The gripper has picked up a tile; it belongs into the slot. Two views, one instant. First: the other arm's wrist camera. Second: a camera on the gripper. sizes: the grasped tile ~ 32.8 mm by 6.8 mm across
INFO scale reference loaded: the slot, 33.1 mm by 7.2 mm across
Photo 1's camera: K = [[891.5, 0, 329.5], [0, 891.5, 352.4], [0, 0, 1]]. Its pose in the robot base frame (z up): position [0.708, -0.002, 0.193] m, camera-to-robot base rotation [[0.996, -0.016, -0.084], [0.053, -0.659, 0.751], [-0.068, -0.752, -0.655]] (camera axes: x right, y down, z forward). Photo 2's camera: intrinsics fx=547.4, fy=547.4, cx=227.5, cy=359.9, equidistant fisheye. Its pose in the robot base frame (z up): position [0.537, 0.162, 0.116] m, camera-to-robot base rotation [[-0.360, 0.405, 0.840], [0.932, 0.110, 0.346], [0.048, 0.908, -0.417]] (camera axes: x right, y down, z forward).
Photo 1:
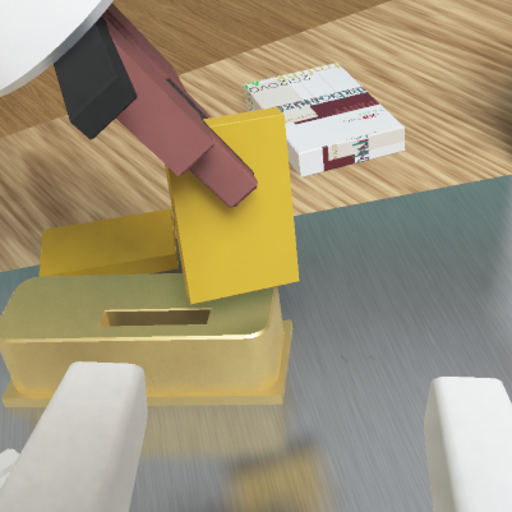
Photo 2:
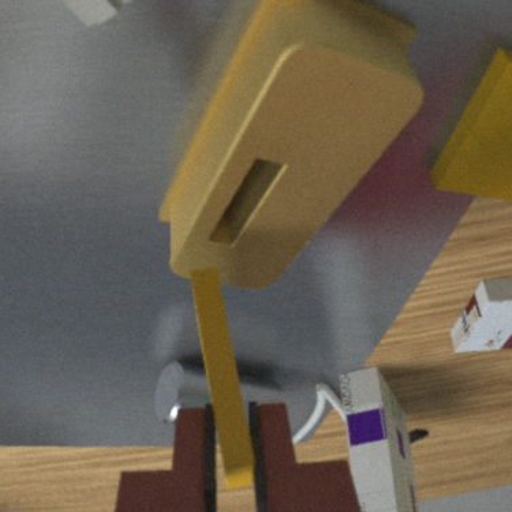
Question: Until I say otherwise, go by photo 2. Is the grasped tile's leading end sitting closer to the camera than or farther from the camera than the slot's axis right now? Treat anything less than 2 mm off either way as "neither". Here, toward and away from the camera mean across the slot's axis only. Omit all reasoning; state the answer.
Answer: Farther

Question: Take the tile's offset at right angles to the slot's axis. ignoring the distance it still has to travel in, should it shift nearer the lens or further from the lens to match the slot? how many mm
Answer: nearer the lens, 26.5 mm

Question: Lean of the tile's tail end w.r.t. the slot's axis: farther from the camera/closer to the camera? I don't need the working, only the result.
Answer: Farther

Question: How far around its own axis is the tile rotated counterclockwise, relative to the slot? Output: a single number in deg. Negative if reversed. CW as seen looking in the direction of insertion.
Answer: 22

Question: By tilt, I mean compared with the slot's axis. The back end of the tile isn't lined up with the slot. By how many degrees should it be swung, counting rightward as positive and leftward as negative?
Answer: -7°

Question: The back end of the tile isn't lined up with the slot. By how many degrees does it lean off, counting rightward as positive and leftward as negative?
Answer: +7°
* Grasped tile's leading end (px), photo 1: (243, 287)
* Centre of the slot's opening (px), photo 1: (155, 317)
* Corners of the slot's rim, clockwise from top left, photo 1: (105, 310), (210, 308), (206, 323), (99, 325)
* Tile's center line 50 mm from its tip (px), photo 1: (222, 123)
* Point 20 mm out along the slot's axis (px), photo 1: (141, 263)
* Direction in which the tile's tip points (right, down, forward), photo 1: [0.06, 0.84, 0.55]
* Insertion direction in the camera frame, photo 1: [0.07, 0.75, 0.66]
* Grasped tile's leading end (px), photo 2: (206, 298)
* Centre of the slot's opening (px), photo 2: (243, 206)
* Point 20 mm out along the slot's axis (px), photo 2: (248, 272)
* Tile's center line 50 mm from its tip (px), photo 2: (238, 475)
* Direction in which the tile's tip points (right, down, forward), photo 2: [-0.17, -0.91, 0.37]
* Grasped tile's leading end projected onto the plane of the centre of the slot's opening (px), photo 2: (205, 268)
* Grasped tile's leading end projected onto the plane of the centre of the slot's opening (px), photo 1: (247, 315)
